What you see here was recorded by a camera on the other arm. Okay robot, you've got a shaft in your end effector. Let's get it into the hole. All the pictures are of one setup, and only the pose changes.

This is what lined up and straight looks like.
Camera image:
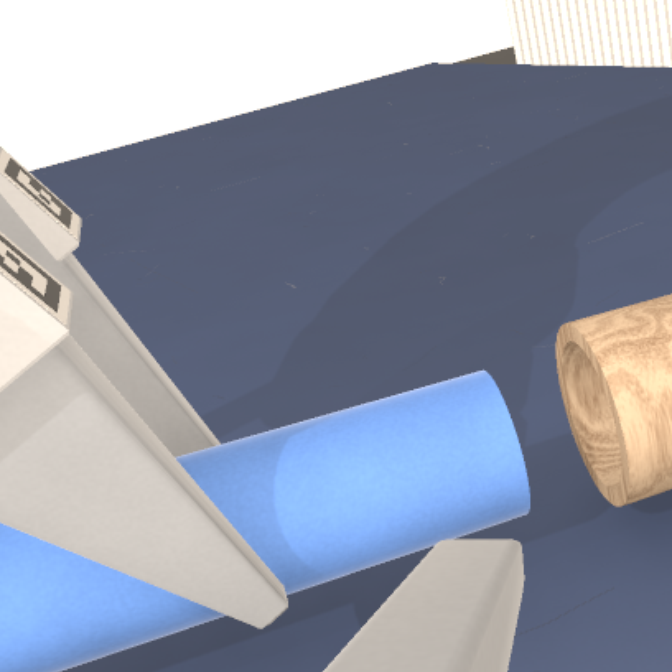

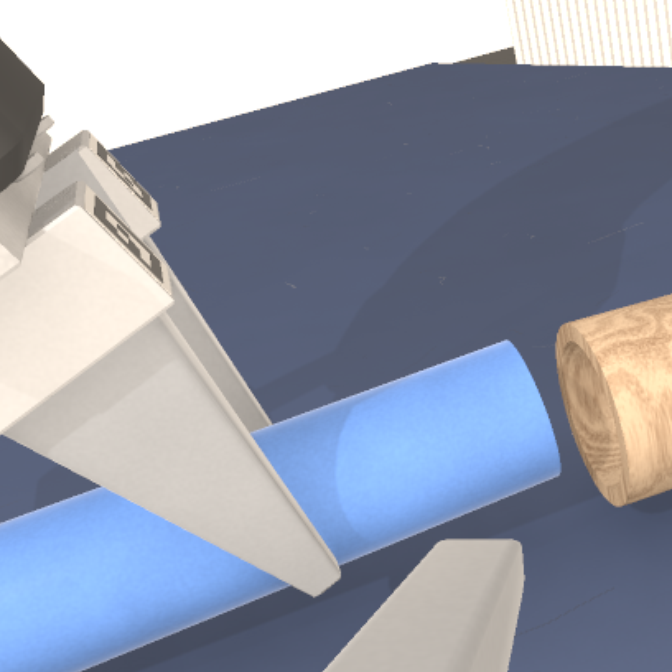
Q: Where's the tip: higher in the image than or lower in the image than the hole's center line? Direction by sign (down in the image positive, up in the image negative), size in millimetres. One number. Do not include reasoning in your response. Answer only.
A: -4.5
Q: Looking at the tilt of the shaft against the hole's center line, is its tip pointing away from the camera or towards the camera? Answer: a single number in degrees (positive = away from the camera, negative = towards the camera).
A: -3
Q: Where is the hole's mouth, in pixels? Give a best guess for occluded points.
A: (590, 415)
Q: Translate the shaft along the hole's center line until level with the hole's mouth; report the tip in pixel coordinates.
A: (577, 394)

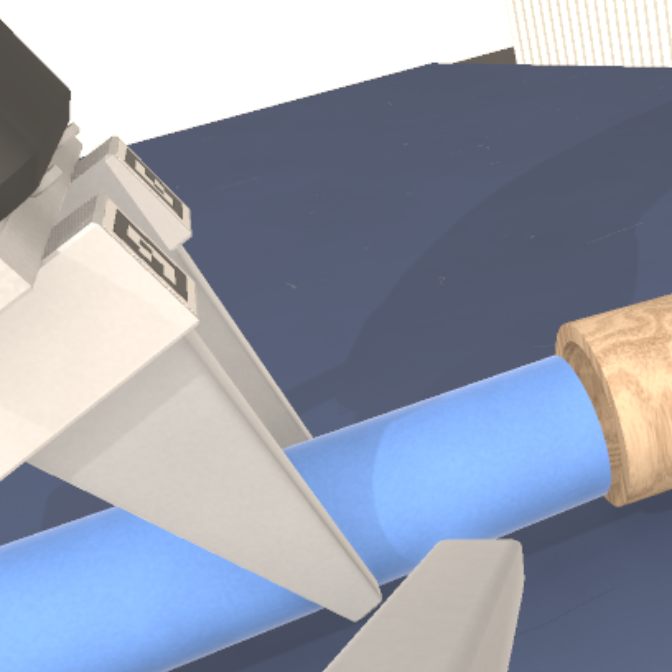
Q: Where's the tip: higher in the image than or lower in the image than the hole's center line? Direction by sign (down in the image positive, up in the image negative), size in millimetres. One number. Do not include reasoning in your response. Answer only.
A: +1.1
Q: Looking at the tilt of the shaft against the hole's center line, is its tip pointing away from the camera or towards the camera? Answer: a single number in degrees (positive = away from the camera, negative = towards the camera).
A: +1
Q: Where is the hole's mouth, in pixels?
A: (590, 415)
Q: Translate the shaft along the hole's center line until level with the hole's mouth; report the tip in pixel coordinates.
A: (595, 420)

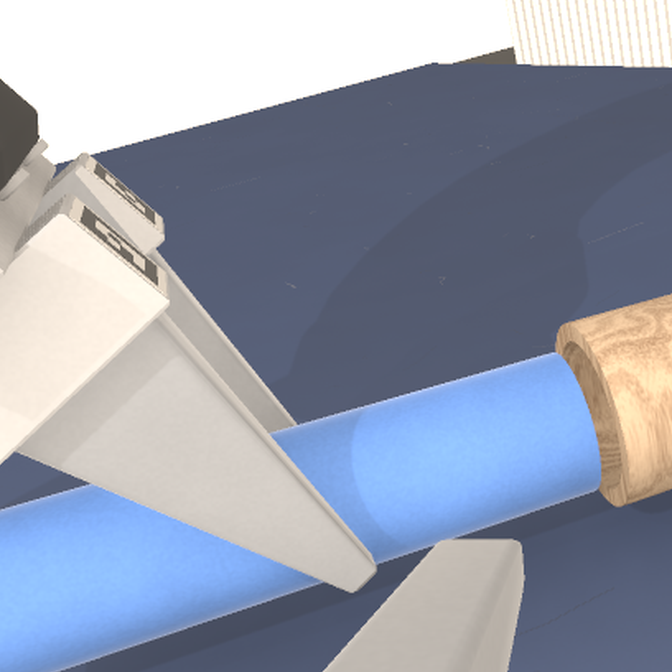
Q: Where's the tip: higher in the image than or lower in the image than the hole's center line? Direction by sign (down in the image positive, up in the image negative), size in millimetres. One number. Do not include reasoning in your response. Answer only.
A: +0.2
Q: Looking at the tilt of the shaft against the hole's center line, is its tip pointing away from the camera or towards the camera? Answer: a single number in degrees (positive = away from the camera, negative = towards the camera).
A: 0
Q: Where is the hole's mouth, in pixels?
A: (590, 415)
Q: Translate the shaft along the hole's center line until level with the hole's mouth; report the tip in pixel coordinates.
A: (586, 417)

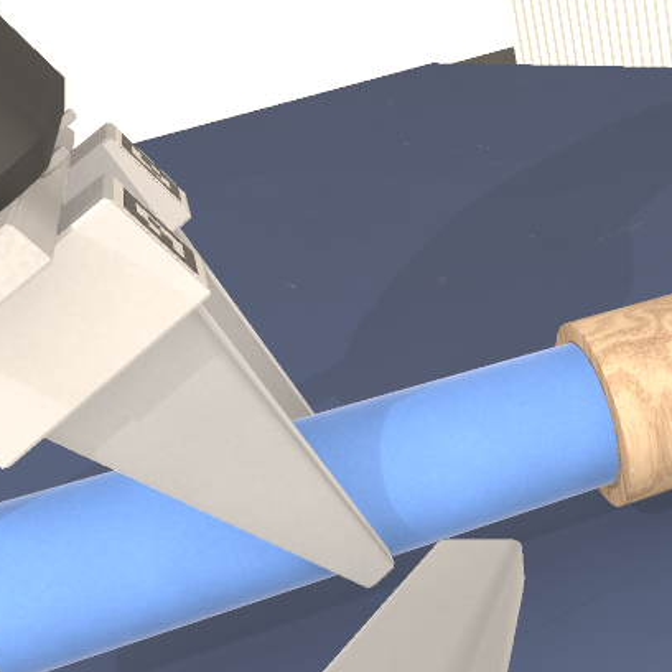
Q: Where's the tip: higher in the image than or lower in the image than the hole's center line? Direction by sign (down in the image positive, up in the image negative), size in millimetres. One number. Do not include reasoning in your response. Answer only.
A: -0.5
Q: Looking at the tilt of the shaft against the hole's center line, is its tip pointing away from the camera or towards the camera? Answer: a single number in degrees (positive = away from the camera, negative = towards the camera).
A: 0
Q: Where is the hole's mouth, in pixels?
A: (590, 415)
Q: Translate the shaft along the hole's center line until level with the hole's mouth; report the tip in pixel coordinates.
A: (590, 413)

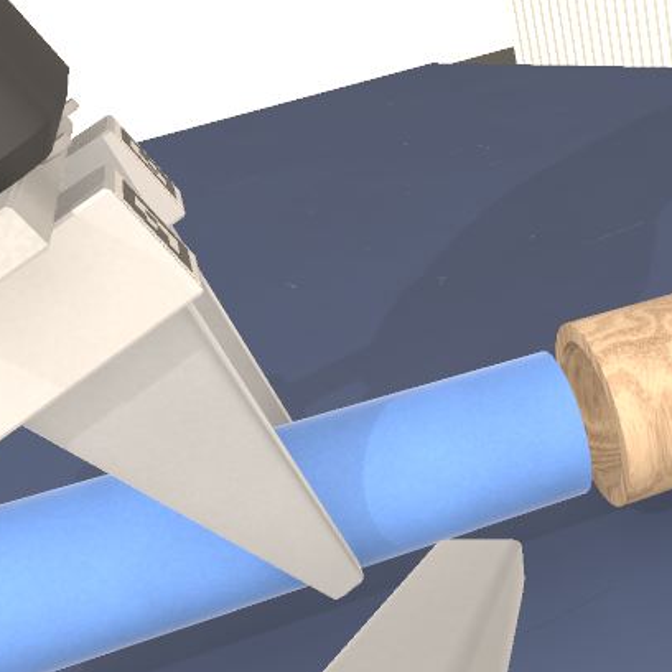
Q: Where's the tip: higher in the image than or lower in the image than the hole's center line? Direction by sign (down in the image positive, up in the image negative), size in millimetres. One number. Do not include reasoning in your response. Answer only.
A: -0.3
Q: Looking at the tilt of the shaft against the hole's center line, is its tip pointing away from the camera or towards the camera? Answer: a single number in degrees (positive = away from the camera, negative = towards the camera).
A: 0
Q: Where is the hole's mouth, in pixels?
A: (590, 415)
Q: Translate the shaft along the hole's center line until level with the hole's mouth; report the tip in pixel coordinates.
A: (590, 413)

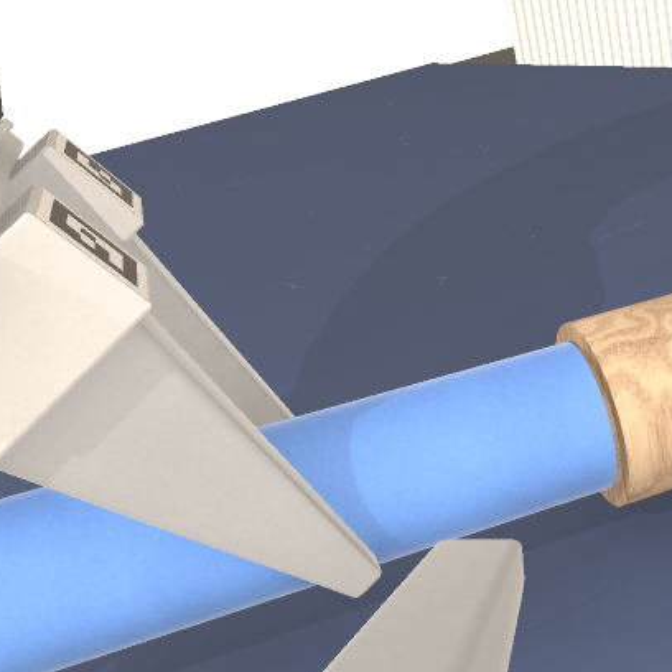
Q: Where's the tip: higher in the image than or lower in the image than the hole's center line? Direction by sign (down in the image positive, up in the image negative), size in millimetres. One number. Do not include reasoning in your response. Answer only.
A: -0.2
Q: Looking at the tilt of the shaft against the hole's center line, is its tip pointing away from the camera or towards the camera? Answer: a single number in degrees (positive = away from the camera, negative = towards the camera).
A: -1
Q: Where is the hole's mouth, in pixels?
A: (590, 415)
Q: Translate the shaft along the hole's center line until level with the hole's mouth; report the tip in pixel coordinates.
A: (600, 411)

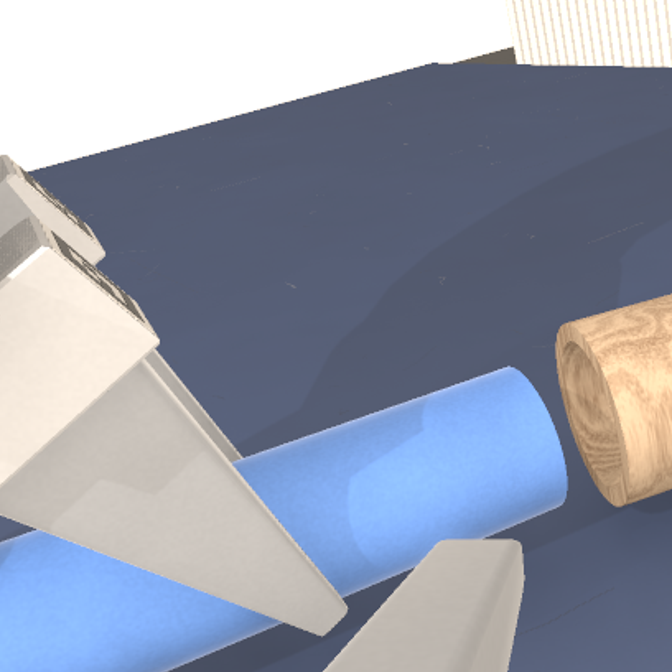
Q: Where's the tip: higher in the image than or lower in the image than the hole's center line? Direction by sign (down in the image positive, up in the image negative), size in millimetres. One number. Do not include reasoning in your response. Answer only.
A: +0.6
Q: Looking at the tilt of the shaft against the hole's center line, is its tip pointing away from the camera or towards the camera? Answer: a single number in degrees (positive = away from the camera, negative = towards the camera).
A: +7
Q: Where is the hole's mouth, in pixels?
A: (590, 415)
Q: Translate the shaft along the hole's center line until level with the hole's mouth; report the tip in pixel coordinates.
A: (591, 418)
